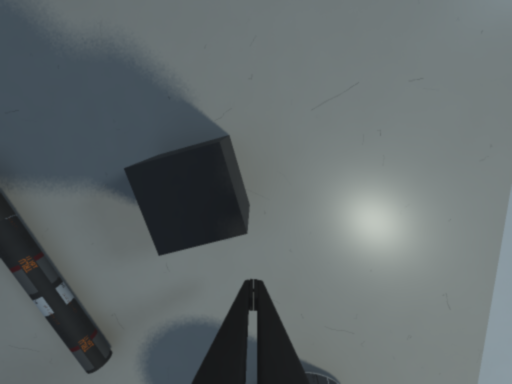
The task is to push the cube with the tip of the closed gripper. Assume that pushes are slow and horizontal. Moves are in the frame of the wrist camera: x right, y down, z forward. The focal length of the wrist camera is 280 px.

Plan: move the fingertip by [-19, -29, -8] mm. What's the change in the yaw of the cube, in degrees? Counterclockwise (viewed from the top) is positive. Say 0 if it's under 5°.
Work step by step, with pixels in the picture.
The push goes from [253, 284] to [210, 223].
In the picture, it goes mostly up.
The center of mass is at [197, 189]. Projected to the push's height, it's at [191, 196].
The push's line passes through the center of mass.
Pushing up, through the center of mass, slides it with almost no turn.
Answer: 0

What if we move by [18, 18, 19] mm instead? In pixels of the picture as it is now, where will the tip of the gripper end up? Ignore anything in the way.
[287, 306]

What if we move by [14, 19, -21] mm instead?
[289, 351]

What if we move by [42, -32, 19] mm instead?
[333, 213]

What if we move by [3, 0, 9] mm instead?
[259, 278]

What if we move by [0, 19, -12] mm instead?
[253, 339]

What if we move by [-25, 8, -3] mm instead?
[198, 305]
